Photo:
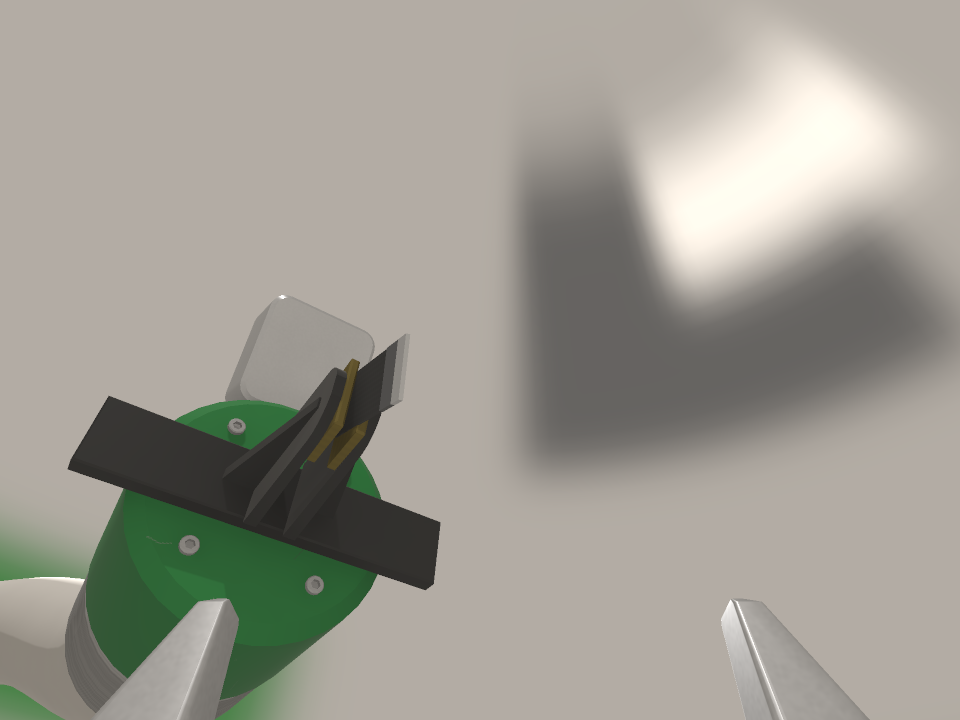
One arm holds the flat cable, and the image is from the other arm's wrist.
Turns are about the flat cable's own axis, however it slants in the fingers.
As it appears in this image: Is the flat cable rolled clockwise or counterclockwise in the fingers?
Counterclockwise
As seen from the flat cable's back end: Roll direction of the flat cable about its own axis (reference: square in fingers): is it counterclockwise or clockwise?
Clockwise
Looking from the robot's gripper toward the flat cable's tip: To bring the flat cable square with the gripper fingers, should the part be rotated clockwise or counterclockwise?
Counterclockwise
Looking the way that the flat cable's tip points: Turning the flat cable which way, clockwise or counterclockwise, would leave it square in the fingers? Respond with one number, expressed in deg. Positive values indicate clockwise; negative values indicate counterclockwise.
-12
